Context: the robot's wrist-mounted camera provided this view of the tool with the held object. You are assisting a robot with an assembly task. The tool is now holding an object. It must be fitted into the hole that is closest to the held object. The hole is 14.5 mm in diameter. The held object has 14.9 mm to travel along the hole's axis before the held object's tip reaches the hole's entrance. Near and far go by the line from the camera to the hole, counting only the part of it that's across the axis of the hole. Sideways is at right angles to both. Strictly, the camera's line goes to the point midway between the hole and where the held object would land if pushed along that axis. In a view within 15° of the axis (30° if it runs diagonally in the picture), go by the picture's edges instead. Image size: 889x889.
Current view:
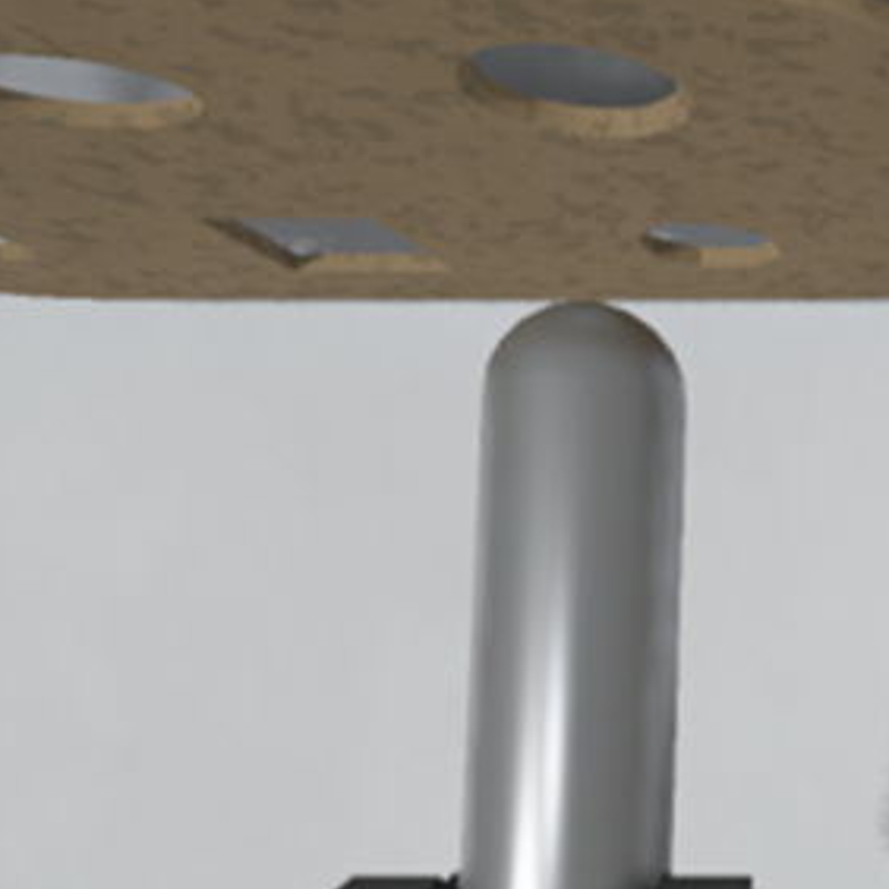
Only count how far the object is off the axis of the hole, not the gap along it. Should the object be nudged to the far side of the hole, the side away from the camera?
No
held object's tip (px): (590, 305)
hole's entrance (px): (576, 93)
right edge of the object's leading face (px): (610, 307)
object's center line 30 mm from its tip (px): (574, 714)
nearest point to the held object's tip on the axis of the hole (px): (568, 294)
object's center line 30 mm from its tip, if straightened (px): (574, 714)
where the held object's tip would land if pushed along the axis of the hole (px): (597, 111)
